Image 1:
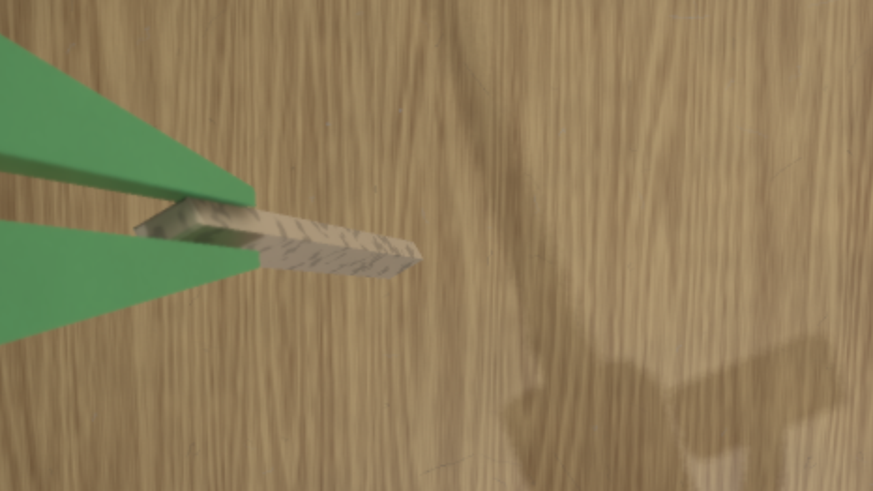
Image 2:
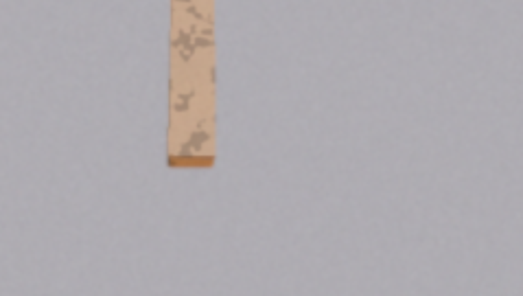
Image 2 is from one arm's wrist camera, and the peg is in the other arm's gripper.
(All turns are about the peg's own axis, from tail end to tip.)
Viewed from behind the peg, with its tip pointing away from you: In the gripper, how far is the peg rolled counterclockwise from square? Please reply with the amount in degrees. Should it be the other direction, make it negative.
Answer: 27

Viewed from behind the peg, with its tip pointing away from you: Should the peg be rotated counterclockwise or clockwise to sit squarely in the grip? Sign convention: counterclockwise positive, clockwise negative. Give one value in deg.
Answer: -27
